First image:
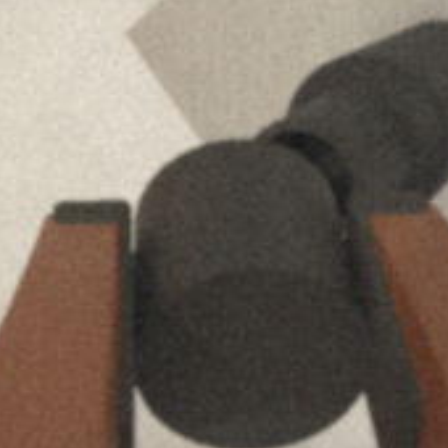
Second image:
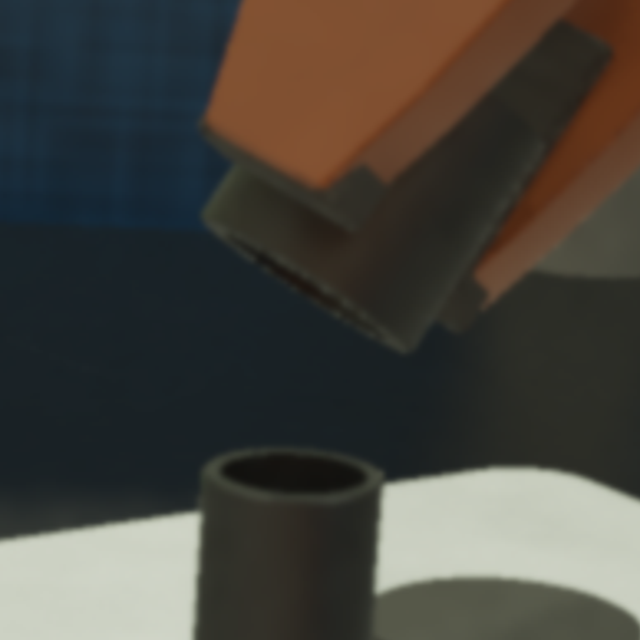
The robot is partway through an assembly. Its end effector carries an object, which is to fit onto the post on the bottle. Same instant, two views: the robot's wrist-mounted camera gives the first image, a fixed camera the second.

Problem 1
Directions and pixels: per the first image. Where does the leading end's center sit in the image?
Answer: (235, 223)
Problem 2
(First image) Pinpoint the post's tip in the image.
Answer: (299, 184)
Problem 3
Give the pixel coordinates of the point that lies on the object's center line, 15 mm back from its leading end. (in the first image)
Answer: (249, 330)
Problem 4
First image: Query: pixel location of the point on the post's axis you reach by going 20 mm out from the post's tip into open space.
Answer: (223, 235)
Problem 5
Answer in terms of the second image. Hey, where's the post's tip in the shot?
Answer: (294, 473)
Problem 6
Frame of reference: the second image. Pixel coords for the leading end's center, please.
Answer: (304, 286)
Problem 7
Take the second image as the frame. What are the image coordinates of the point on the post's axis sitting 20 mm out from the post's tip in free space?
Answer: (311, 221)
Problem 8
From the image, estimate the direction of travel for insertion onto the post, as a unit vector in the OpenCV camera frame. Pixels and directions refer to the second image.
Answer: [-0.09, 0.99, 0.15]
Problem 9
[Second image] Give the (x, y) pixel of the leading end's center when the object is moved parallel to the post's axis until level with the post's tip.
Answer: (291, 476)
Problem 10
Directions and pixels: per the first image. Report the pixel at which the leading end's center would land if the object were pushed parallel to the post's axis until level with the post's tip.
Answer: (290, 185)
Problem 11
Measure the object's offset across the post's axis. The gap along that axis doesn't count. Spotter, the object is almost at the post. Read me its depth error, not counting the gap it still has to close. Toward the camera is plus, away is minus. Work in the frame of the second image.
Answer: +1.0 mm
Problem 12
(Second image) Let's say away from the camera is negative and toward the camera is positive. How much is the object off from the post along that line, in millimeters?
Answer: +1.0 mm
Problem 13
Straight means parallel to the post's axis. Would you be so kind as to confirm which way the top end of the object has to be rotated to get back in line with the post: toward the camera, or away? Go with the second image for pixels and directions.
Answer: Toward
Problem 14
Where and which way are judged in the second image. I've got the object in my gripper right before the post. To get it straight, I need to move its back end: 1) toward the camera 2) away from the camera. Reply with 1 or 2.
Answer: 1
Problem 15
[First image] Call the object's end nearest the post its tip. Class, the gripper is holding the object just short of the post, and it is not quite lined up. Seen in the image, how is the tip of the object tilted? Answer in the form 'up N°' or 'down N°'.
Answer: up 19°
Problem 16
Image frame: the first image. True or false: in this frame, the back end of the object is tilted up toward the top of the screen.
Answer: False
